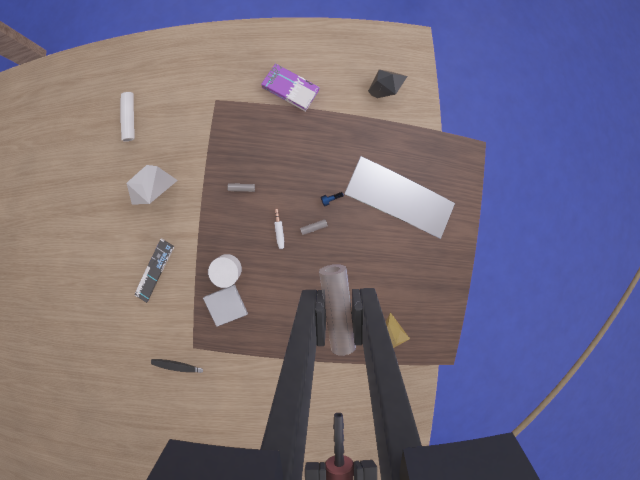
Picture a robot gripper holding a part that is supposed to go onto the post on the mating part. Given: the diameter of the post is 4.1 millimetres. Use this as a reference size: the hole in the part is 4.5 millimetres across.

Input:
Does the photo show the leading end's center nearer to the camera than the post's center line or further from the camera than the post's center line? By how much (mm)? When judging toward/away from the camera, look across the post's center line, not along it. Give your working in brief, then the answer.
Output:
Leading end at (343, 348), post at (338, 415)
Gap along the axis ≈ 27.1 mm
Pushed straight on, it lands at (344, 413)
Its miss has a component of 1.7 px further from the camera
Scale that way ≈ 1.64 px/mm
Offset = 1.7 / 1.64 = 1.0 mm
=> 1.0 mm further

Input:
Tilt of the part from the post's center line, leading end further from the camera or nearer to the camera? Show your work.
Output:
Leading end at (343, 348)
20 mm back along its center line: (336, 294)
If it were straight, that would be at (342, 291)
The difference has a component of 2.5 px nearer to the camera
At about 1.01 px/mm, that's 2.5 / 1.01 = 2.5 mm
Its rear end leans asin(2.5 / 20) = 7° that way, so its leading end points further from the camera
=> further
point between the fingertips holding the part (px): (338, 306)
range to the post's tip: 13.0 cm
